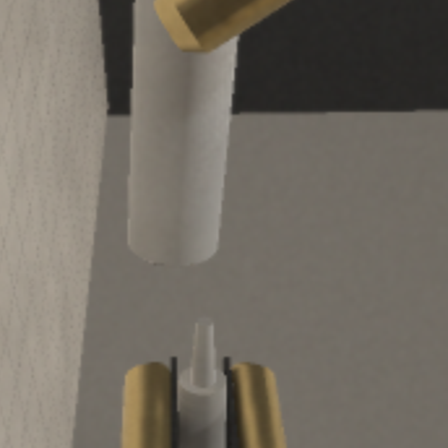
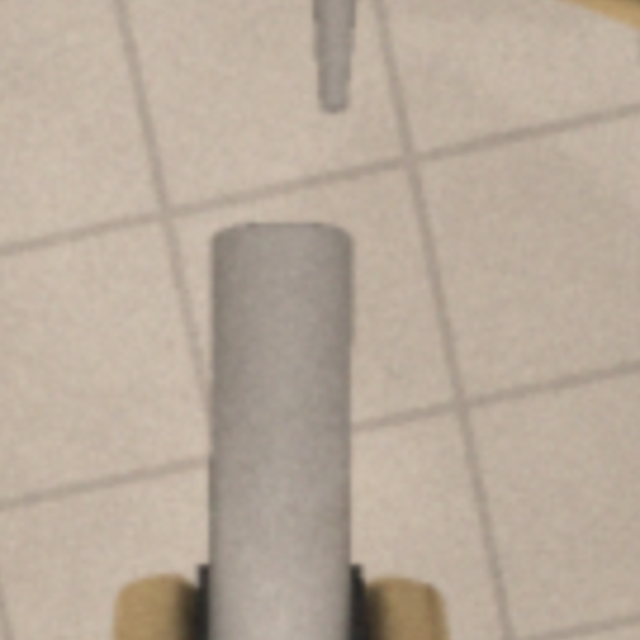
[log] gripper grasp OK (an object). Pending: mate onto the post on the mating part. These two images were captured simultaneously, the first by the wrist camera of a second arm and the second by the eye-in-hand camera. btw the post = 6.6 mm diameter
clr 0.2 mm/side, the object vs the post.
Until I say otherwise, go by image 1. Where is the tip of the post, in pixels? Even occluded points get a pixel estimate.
x=204, y=321

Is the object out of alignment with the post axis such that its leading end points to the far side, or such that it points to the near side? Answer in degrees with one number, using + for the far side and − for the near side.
0

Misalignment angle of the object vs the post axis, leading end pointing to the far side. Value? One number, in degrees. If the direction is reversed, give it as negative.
0

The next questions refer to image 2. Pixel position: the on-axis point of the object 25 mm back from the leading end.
x=279, y=572

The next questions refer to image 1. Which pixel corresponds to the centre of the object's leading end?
x=172, y=245

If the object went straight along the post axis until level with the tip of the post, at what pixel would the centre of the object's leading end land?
x=172, y=305

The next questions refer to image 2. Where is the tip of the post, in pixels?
x=333, y=109

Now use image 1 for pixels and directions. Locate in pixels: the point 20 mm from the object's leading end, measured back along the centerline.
x=183, y=75

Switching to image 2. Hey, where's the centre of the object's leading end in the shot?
x=282, y=235

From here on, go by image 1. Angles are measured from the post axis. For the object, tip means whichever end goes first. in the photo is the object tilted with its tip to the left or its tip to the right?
left

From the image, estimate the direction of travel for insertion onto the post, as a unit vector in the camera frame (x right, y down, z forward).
[0.00, 0.82, 0.57]

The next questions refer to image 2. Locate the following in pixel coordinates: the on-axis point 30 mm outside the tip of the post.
x=327, y=529

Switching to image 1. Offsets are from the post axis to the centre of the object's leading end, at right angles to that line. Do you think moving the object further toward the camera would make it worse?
No

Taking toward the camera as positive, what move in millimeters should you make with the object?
3.4 mm

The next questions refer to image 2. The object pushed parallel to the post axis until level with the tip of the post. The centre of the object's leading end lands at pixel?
x=283, y=120

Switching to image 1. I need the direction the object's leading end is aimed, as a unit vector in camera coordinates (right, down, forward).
[-0.05, 0.82, 0.58]

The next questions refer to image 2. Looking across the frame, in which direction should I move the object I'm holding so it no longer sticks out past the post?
To the right.
